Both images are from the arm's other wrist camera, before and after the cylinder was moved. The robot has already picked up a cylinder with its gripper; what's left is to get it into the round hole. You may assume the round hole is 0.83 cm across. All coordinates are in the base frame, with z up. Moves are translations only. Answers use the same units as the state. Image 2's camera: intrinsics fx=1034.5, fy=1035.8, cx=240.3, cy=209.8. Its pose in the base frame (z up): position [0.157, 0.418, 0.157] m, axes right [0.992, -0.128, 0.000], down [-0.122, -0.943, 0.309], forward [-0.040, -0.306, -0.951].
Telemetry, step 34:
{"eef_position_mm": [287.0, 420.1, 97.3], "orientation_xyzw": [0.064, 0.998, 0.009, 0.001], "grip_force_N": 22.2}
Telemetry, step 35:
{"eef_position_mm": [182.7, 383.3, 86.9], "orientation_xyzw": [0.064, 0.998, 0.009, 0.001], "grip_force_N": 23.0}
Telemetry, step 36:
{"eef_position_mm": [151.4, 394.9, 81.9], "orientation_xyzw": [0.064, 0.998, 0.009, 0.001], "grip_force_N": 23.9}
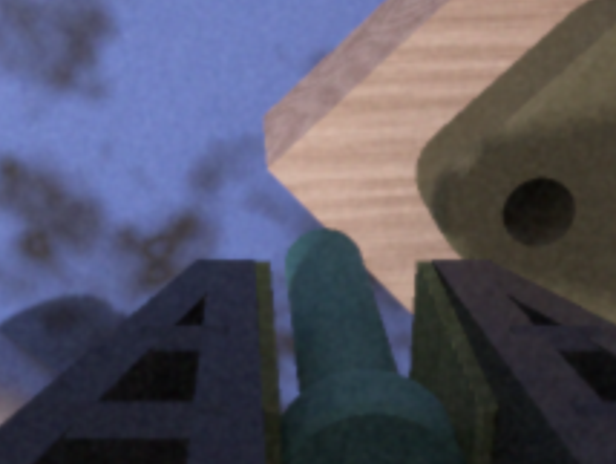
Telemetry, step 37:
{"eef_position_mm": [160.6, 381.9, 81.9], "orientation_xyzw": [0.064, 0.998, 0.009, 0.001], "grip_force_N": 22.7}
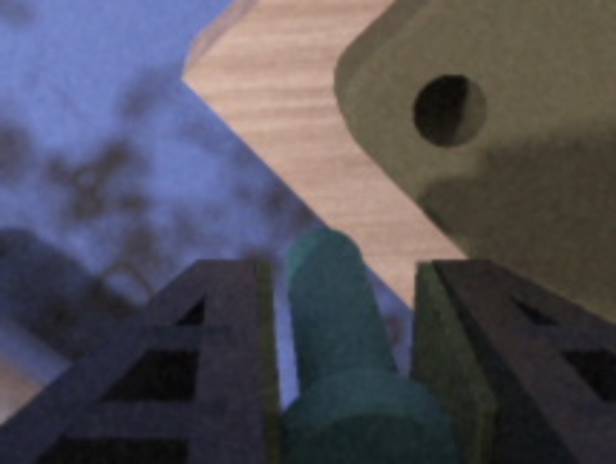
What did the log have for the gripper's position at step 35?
[182.7, 383.3, 86.9]
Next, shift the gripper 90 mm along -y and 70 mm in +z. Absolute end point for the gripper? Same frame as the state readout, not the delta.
[160.6, 291.9, 151.9]
